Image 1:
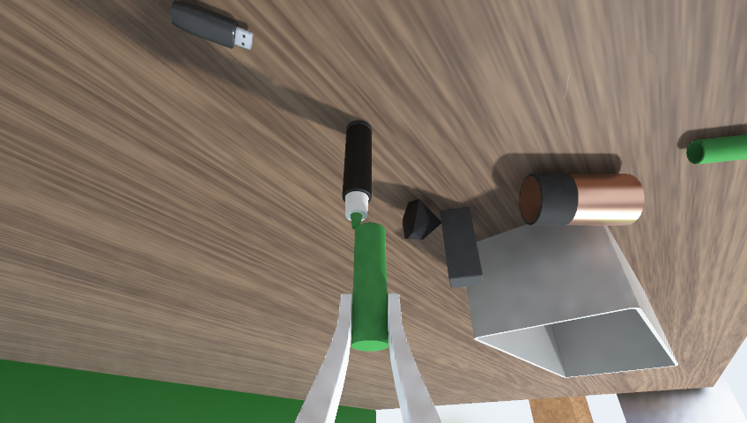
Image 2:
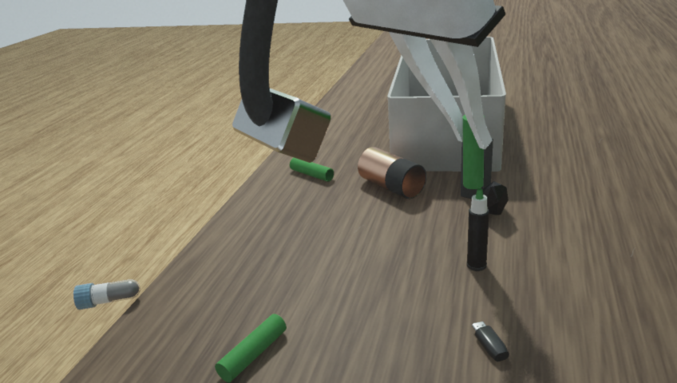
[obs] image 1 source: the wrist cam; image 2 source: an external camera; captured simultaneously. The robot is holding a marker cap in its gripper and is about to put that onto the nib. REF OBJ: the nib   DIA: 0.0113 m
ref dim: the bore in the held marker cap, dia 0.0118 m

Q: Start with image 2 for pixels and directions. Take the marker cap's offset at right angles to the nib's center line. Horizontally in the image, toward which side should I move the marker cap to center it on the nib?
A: The right.
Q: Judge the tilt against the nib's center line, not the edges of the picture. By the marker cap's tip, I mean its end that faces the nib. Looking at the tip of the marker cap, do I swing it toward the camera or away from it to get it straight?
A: Toward
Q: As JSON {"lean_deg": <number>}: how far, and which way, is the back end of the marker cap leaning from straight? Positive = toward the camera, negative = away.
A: {"lean_deg": 2}
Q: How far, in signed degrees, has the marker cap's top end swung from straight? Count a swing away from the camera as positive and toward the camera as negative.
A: -2°
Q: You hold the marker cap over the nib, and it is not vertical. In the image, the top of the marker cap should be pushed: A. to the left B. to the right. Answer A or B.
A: B
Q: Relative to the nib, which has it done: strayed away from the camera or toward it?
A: away
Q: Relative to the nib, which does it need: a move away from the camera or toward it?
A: toward
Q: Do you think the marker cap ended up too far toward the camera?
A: No
